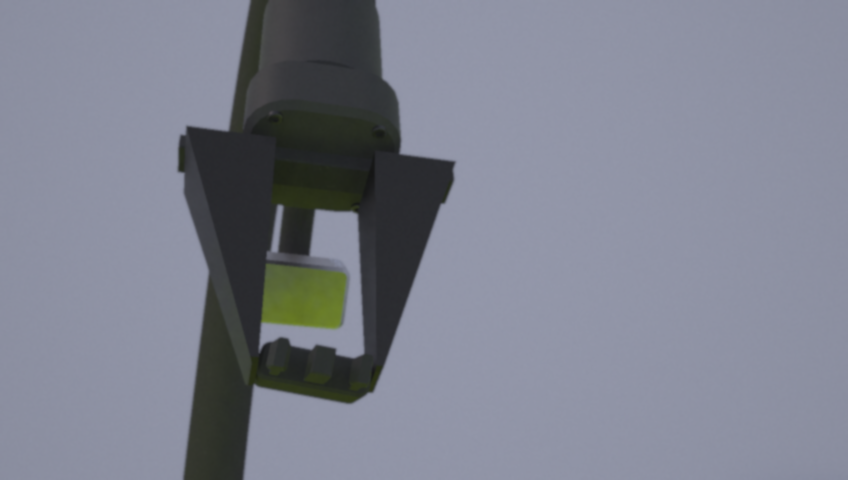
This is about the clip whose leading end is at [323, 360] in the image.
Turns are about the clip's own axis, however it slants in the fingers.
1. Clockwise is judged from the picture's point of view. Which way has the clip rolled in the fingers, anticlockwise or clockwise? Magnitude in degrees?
7 degrees clockwise
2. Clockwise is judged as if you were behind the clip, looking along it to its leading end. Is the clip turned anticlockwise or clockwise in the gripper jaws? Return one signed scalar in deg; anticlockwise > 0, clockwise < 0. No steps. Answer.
+7
